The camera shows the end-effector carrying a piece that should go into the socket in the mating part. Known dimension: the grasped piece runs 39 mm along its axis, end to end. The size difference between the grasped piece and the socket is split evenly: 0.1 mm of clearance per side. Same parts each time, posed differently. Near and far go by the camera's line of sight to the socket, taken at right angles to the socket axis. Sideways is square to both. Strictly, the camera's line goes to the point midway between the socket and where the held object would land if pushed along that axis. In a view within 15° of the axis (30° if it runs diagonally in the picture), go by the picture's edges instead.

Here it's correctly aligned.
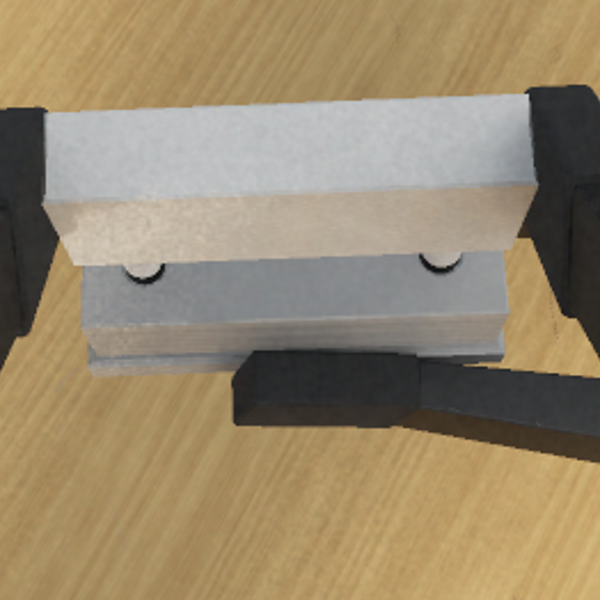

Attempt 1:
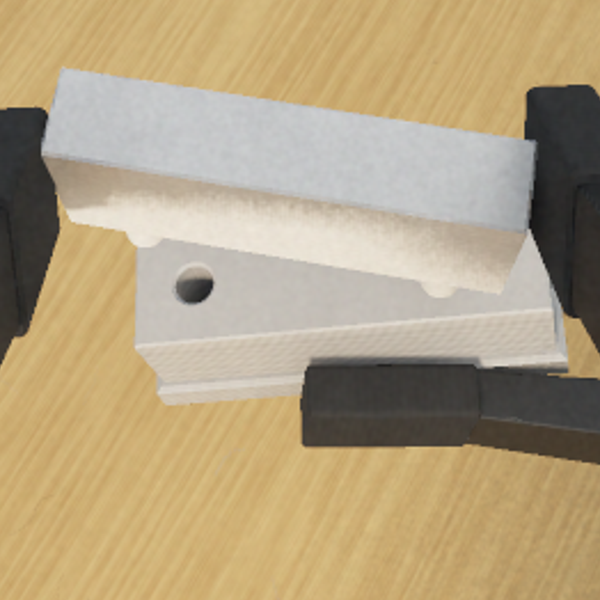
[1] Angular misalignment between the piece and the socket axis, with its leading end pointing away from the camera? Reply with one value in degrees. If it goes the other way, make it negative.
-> +9
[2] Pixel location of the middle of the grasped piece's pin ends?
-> [291, 254]
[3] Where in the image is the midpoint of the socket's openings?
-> [334, 269]

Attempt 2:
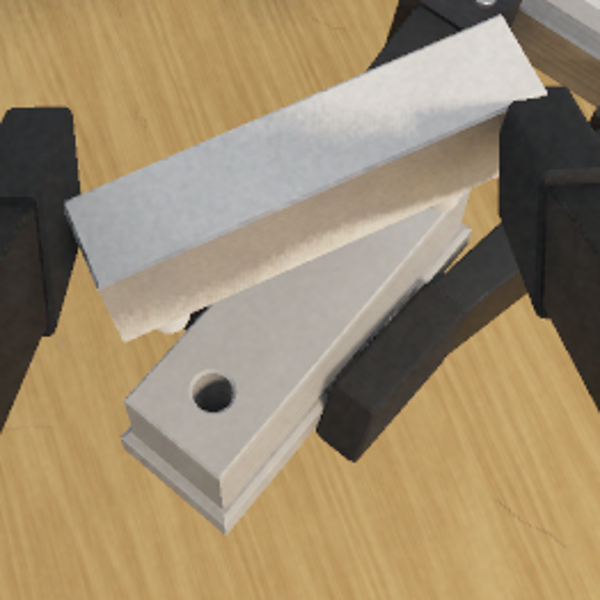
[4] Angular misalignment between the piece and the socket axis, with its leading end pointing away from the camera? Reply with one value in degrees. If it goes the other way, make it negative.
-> +7
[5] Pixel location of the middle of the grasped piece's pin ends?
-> [306, 254]
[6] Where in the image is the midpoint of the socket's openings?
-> [304, 286]

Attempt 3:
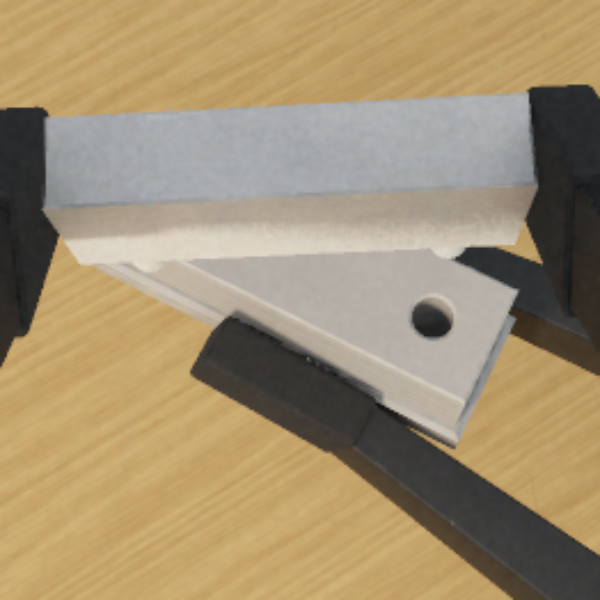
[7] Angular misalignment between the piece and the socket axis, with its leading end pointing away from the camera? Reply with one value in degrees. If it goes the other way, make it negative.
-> +2
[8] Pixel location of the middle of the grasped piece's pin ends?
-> [298, 247]
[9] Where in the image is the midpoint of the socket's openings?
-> [298, 251]

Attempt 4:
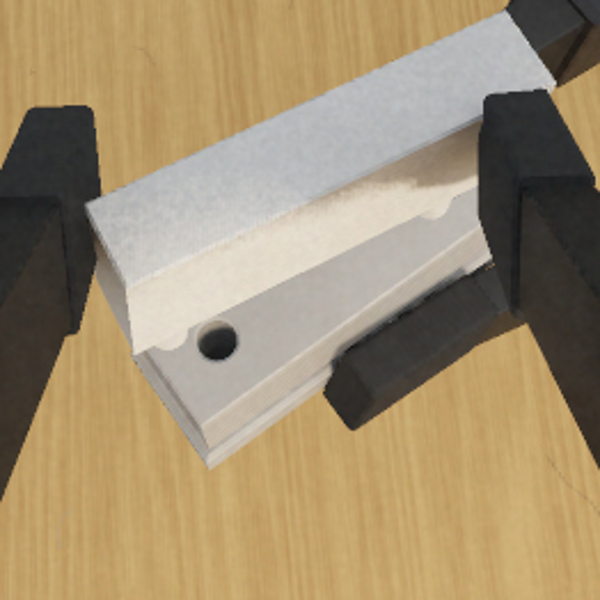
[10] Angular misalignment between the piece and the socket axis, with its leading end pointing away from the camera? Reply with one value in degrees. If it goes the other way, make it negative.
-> -3
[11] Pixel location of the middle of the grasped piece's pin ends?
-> [301, 265]
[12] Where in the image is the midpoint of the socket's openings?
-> [334, 256]

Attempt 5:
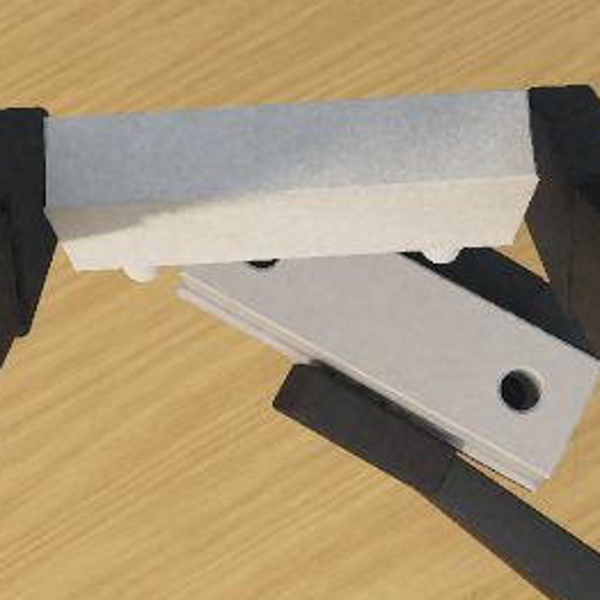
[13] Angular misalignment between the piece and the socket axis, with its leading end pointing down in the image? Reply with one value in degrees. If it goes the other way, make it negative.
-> +9
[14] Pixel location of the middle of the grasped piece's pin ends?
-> [291, 254]
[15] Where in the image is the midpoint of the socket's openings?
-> [389, 317]

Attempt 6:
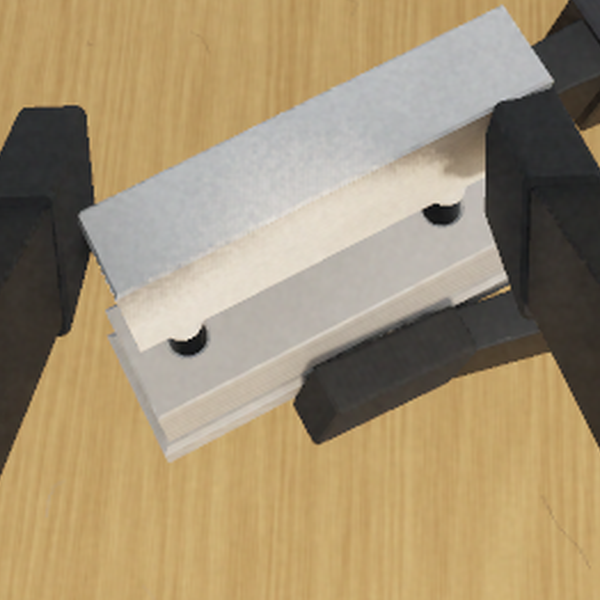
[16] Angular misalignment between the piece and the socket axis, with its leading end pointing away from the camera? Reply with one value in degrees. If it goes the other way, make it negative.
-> 0
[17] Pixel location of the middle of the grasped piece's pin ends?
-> [315, 254]
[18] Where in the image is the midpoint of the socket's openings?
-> [316, 269]

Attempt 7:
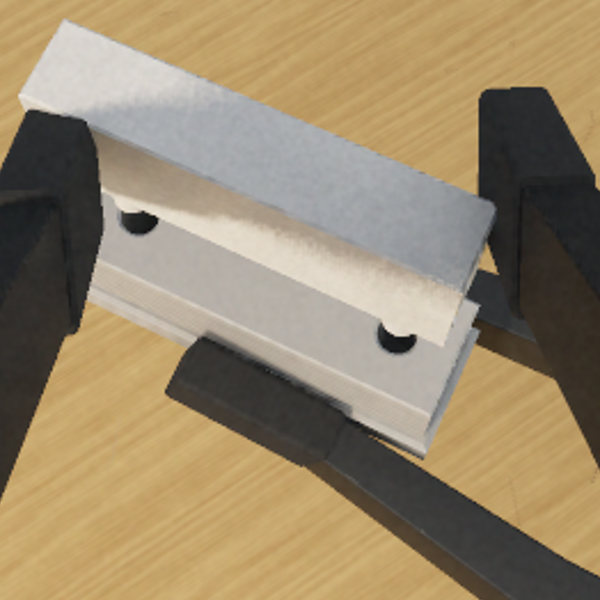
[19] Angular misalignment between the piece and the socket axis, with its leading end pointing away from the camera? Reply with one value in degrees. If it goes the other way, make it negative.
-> 0
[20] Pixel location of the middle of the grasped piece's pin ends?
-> [264, 255]
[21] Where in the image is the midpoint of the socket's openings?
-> [265, 272]
